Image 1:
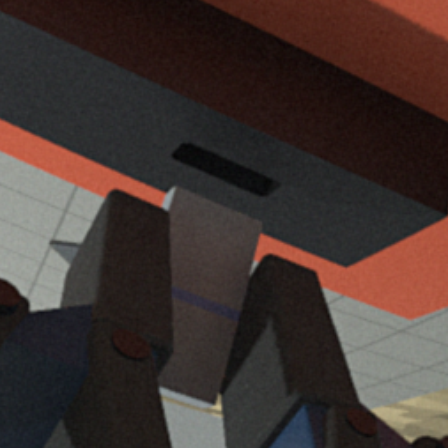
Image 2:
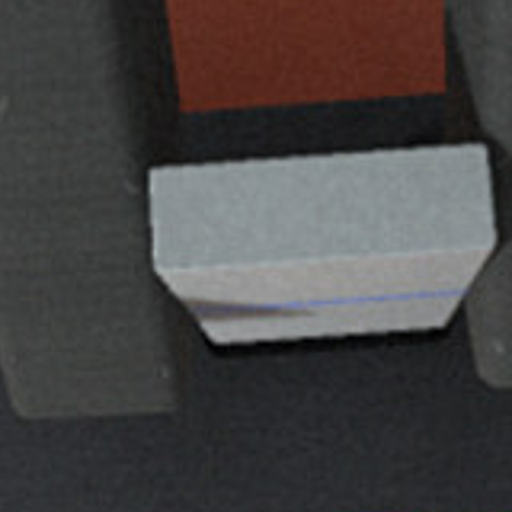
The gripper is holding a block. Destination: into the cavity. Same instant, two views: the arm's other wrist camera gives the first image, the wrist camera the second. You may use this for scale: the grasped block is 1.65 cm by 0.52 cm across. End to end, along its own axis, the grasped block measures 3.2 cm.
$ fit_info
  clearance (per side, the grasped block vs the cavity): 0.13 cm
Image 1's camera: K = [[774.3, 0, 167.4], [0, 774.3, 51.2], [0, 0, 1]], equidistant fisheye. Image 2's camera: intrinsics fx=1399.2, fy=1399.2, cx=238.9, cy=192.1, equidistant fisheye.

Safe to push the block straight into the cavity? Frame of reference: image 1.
Yes. It's lined up and straight, so push it straight in.
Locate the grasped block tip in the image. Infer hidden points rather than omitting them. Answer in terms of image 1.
[214, 209]
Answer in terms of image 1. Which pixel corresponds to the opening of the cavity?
[226, 170]
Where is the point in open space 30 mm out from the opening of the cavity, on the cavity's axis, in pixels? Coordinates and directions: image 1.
[179, 332]
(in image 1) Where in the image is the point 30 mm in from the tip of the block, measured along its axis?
[165, 377]
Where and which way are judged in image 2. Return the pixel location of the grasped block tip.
[327, 298]
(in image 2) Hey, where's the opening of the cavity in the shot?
[326, 300]
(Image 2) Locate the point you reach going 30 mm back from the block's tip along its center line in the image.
[322, 216]
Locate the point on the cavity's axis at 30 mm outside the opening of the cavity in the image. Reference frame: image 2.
[320, 228]
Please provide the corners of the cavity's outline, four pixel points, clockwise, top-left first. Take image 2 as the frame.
[198, 259], [446, 241], [455, 342], [204, 360]
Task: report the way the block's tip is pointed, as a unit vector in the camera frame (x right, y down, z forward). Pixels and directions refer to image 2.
[0.07, 0.21, 0.98]
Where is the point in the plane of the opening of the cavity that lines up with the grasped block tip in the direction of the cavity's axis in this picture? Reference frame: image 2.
[328, 311]
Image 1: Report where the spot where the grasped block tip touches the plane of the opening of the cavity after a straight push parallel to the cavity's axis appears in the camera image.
[224, 172]
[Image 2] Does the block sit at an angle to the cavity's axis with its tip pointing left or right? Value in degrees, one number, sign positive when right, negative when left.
-0.2
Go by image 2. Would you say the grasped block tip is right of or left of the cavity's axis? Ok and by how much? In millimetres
Right, 0.2 mm
